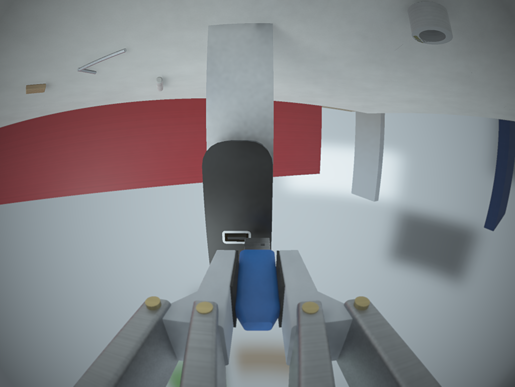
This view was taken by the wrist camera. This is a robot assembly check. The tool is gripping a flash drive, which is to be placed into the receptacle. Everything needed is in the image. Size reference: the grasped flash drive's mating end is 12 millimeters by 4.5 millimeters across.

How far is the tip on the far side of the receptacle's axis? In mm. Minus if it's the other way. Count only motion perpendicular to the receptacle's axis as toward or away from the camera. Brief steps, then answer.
Tip at (257, 241), receptacle at (236, 237)
Gap along the axis ≈ 4.7 mm
Pushed straight in, it lands at (257, 237)
Its miss has a component of 2.4 px closer to the camera
Scale that way ≈ 1.73 px/mm
Offset = 2.4 / 1.73 = 1.4 mm
Answer: -1.4

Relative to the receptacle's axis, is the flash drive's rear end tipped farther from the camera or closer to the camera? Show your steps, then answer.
If it were straight, the flash drive would be seen about 27° from end-on
It's seen about 38° from end-on
Its rear end leans 38 - 27 = 11° farther from the camera, so its tip points closer to the camera
Answer: farther

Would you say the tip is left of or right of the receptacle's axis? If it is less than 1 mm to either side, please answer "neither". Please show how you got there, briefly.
Tip at (257, 241), receptacle at (236, 237)
Gap along the axis ≈ 4.7 mm
Pushed straight in, it lands at (257, 237)
Its miss has a component of 20.4 px right
Scale that way ≈ 1.94 px/mm
Offset = 20.4 / 1.94 = 10.5 mm
Answer: right
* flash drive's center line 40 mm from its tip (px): (257, 307)
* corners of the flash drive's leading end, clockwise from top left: (244, 237), (269, 237), (269, 244), (245, 244)
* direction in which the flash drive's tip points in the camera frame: [-0.01, -0.43, 0.90]
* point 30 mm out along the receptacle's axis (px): (230, 269)
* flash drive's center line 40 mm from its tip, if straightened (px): (256, 293)
